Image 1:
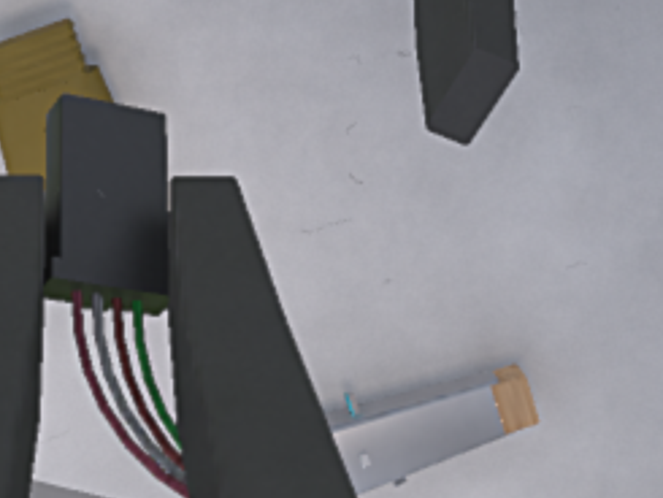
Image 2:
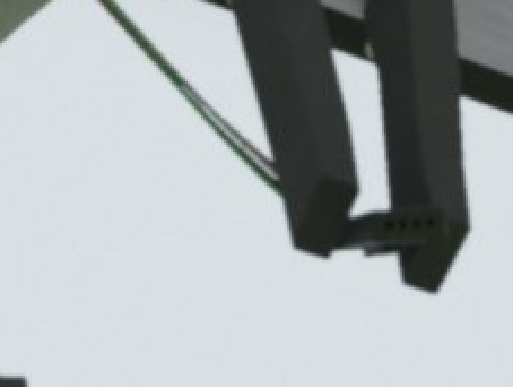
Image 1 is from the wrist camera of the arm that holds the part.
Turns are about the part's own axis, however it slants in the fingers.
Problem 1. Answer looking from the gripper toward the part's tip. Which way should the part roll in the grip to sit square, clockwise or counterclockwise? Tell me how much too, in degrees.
counterclockwise, 21°
